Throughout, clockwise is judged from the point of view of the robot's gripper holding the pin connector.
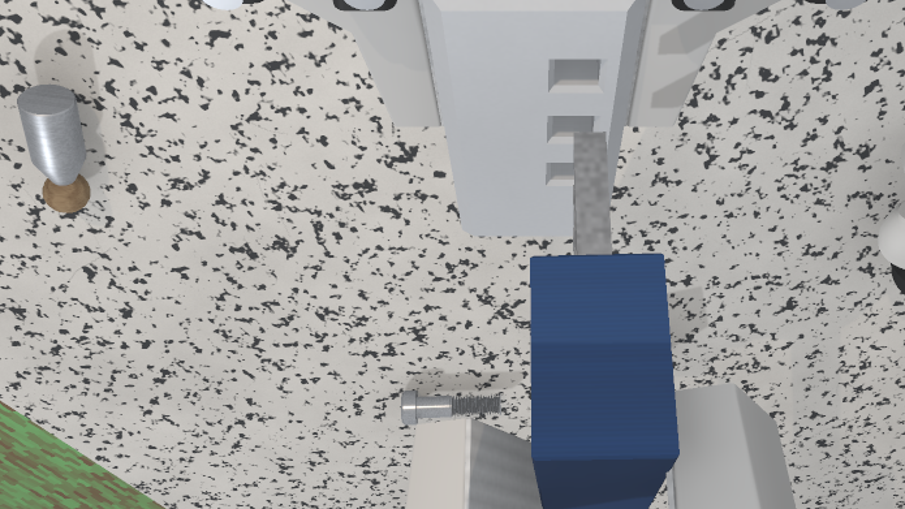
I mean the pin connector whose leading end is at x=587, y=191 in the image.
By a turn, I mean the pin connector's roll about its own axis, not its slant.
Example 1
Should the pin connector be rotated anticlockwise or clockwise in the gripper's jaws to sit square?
anticlockwise

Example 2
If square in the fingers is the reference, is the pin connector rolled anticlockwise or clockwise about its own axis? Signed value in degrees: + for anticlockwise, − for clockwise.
-24
